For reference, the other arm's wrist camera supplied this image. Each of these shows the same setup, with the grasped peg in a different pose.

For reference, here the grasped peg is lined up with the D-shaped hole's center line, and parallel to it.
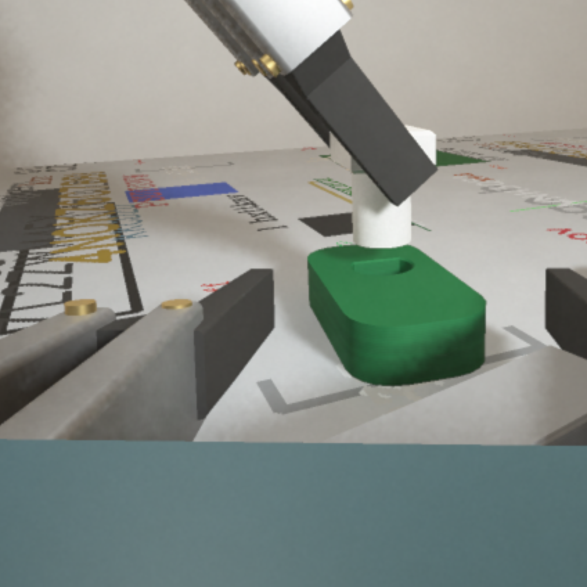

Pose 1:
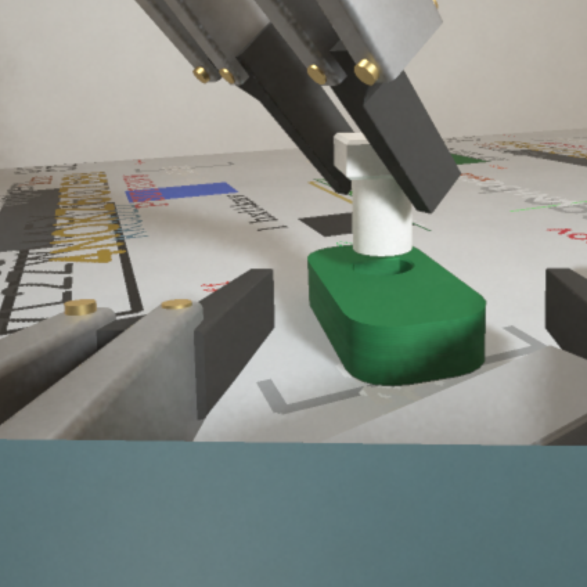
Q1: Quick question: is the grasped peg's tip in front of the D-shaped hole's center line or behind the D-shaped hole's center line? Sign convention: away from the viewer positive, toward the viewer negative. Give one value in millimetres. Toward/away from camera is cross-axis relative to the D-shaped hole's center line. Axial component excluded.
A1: -3
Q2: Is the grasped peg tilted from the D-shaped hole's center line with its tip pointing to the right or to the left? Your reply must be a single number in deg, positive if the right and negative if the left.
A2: -1
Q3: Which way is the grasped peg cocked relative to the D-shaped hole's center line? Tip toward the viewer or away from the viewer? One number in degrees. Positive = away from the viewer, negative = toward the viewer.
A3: -1
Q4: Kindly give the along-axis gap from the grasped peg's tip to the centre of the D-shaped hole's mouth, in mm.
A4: 6 mm

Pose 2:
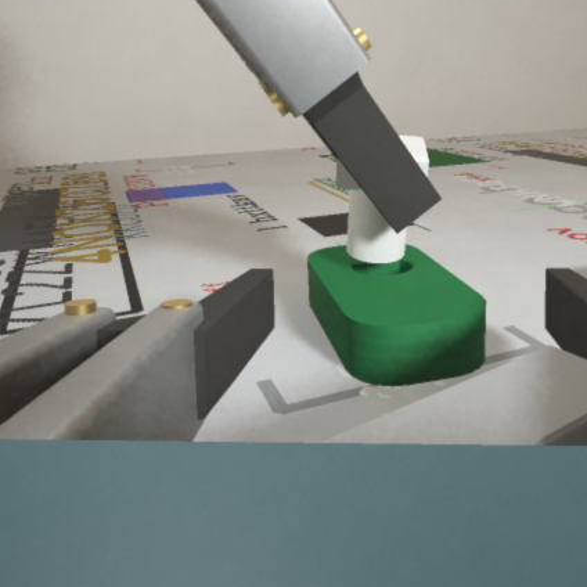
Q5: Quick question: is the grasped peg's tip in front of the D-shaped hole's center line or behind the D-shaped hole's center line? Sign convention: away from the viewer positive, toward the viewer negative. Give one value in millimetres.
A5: -1
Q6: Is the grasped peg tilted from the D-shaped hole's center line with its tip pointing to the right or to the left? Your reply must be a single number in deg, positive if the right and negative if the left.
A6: -5
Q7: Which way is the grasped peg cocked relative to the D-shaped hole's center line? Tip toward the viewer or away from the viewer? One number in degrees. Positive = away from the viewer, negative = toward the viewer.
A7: +8
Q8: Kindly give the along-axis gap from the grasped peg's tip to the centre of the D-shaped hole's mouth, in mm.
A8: 4 mm

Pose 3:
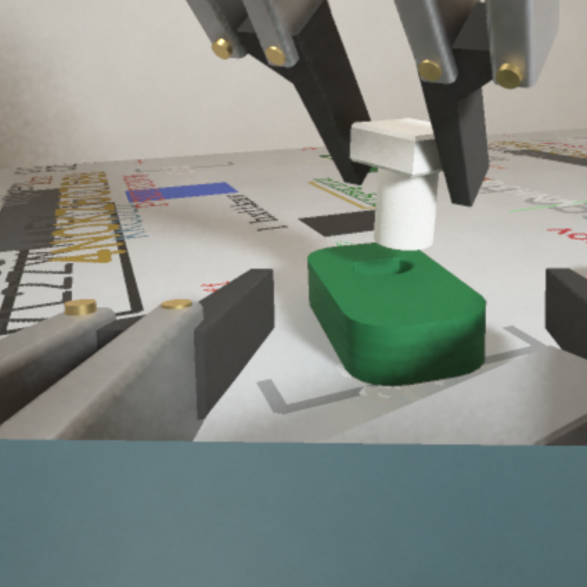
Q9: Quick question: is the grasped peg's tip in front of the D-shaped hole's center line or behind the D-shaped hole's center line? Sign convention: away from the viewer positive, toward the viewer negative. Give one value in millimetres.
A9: -5
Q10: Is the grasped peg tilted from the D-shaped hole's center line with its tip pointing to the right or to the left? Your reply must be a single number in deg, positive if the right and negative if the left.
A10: -5
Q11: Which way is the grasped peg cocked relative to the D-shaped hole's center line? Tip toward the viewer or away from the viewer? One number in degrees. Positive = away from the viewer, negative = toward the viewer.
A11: +4
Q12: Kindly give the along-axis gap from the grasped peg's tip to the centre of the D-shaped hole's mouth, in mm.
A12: 9 mm

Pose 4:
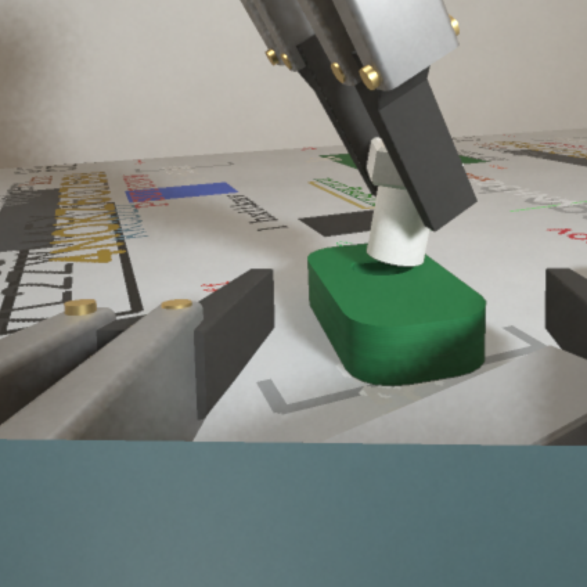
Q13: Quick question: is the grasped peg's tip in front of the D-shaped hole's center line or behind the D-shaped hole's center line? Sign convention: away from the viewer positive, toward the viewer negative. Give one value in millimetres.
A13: 0
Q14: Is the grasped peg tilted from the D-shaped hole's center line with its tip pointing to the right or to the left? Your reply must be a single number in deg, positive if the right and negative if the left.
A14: -11
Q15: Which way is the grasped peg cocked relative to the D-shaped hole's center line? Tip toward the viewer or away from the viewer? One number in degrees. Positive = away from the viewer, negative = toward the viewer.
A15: 0
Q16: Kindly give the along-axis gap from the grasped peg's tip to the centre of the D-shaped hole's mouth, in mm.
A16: 3 mm

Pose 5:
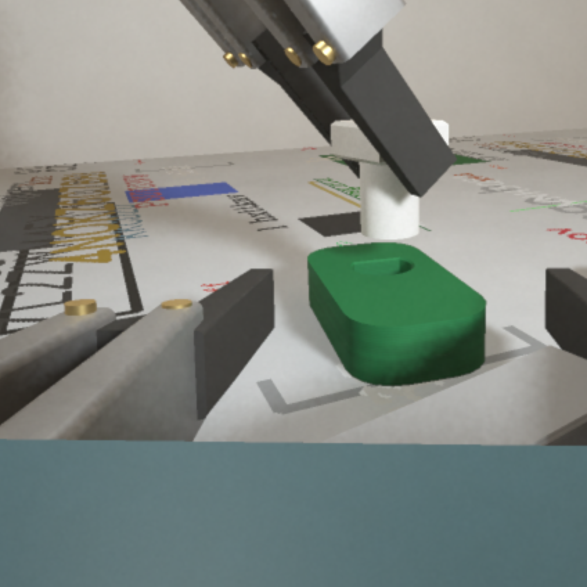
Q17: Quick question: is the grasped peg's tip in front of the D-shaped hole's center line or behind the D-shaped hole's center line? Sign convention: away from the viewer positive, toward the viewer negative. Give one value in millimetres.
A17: +1
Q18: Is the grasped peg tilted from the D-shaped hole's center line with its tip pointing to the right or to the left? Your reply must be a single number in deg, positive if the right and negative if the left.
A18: 0
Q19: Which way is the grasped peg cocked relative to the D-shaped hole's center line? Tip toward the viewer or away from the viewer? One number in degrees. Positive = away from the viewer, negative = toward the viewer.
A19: 0
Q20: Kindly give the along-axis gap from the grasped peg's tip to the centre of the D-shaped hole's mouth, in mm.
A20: 9 mm
